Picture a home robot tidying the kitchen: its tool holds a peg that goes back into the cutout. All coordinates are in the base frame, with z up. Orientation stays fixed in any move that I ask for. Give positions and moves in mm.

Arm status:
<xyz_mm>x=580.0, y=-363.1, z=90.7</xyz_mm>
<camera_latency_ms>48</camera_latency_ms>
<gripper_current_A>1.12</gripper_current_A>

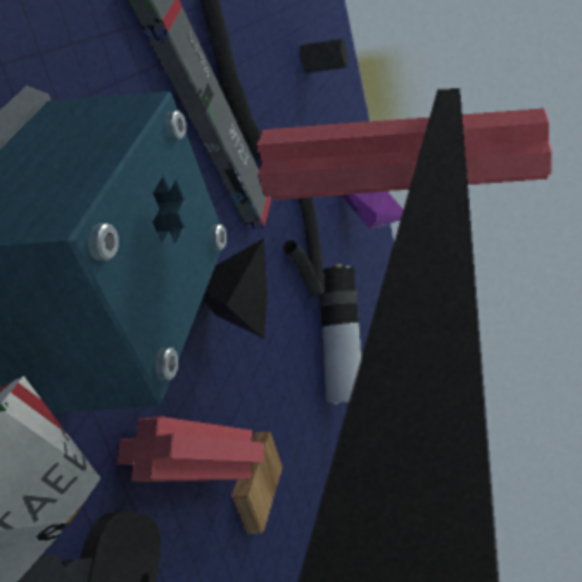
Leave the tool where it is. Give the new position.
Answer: x=580.0, y=-363.1, z=90.7
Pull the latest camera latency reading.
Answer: 48 ms
